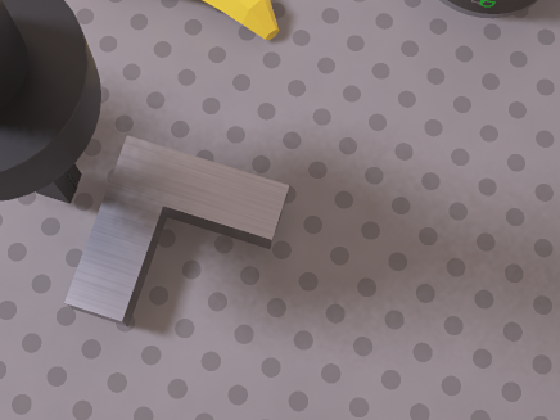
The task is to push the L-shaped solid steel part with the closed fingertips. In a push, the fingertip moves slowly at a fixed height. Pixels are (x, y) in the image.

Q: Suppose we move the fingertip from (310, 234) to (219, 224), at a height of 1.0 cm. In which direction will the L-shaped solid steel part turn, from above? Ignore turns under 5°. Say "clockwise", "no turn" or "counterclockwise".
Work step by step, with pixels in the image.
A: In the image, it goes mostly left.
The center of mass is at (166, 219).
The push's line passes through the center of mass.
Pushing left, through the center of mass, slides it with almost no turn.
Answer: no turn
